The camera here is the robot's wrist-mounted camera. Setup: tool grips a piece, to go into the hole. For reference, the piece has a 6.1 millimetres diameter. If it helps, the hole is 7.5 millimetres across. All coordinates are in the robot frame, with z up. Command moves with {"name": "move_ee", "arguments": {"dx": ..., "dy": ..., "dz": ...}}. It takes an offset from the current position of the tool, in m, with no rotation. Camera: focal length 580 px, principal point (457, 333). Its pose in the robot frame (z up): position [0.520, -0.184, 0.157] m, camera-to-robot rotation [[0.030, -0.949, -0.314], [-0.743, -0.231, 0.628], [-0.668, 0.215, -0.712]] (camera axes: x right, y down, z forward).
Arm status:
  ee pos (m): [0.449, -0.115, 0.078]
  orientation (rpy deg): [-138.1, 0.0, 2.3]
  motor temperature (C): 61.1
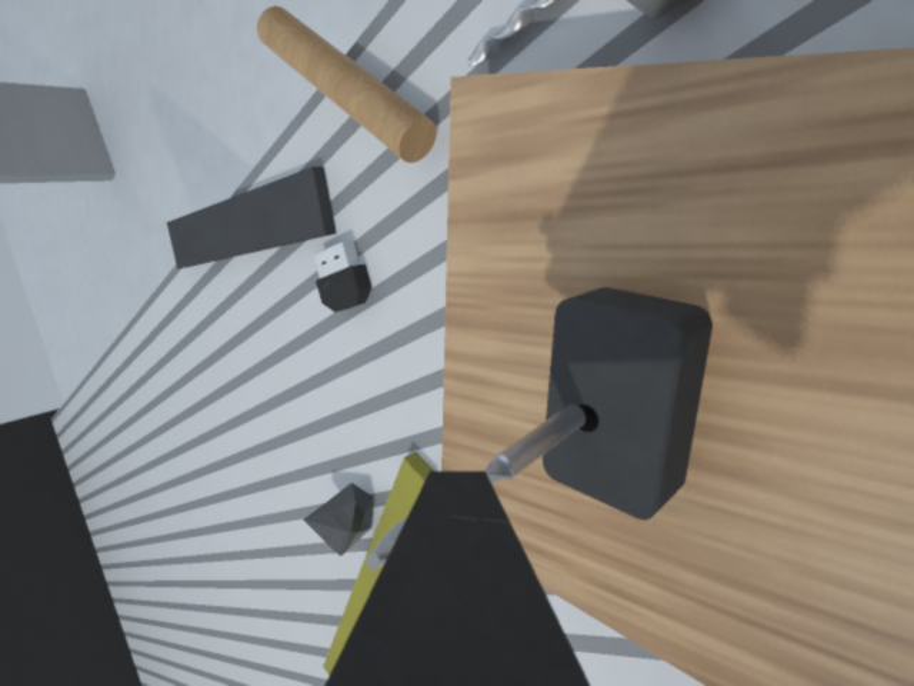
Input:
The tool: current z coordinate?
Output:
0.078

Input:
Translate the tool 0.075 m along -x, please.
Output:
{"name": "move_ee", "arguments": {"dx": -0.075, "dy": 0.000, "dz": 0.000}}

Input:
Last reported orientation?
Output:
[-138.1, 0.0, 2.3]

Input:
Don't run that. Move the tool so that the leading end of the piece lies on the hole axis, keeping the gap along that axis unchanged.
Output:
{"name": "move_ee", "arguments": {"dx": 0.000, "dy": -0.002, "dz": 0.000}}
